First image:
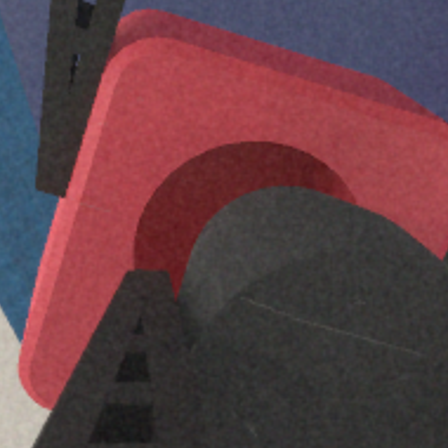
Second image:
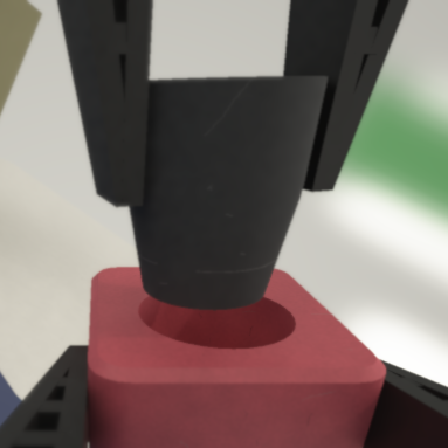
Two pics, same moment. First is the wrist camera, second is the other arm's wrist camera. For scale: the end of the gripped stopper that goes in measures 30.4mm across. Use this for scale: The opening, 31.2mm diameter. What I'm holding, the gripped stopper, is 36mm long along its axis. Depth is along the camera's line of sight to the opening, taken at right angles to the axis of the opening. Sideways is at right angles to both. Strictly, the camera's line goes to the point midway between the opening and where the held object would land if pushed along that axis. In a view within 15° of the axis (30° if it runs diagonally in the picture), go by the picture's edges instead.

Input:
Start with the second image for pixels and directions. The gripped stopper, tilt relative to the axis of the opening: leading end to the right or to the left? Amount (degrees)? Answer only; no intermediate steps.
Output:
Right, 1 degree
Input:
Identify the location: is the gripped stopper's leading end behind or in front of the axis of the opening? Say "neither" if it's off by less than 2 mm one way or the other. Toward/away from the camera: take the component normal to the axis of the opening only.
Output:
neither
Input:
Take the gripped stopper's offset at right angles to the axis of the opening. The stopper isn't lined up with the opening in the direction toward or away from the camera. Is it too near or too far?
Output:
Too near
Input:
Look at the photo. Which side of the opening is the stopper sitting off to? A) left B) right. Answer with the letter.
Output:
A
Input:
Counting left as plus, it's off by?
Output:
3 mm
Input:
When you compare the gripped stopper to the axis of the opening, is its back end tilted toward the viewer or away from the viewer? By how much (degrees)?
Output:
Toward, 1 degree
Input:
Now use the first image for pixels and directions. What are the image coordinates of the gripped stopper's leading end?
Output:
(279, 274)
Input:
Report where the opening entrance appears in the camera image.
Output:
(249, 255)
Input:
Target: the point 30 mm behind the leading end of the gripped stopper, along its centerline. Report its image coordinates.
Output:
(333, 383)
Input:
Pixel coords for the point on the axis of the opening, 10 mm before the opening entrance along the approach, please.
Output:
(259, 282)
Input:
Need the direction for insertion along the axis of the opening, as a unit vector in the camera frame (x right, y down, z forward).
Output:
[0.02, -0.34, 0.94]
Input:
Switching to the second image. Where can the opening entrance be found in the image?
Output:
(214, 313)
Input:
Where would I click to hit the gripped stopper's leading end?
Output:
(202, 286)
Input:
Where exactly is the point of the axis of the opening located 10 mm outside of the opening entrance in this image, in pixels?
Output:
(220, 266)
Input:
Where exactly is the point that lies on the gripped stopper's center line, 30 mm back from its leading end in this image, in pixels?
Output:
(216, 119)
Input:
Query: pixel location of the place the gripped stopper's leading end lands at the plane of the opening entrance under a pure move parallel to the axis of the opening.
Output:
(199, 313)
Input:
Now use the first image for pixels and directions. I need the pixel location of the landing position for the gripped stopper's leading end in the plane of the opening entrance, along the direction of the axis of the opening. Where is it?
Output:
(272, 258)
